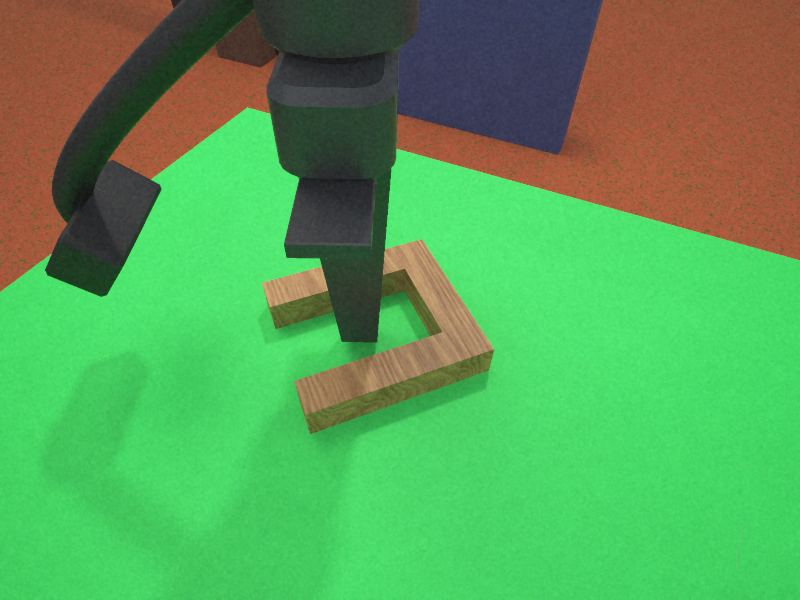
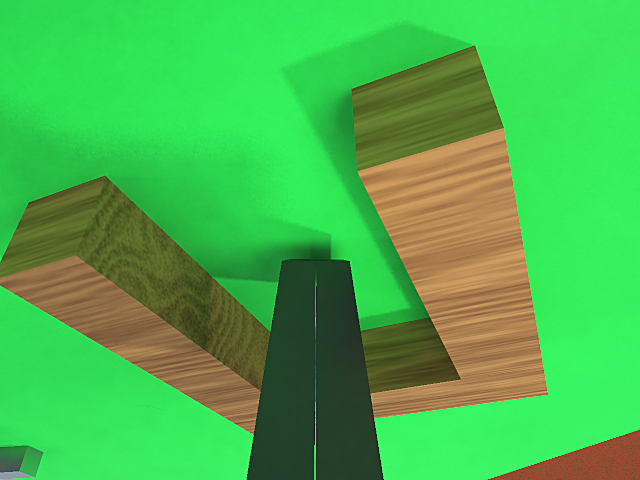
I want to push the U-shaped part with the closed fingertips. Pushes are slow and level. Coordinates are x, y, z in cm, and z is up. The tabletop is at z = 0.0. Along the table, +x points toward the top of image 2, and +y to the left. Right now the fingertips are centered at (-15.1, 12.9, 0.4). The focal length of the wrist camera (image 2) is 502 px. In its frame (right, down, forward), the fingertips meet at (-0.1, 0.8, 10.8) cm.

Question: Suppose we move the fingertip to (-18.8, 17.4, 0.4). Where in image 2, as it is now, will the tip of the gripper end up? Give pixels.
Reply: (153, 353)

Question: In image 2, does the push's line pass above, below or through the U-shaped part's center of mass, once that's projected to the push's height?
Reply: Above it

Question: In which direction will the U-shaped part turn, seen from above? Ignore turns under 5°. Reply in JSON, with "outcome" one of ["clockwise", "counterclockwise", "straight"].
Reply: {"outcome": "counterclockwise"}
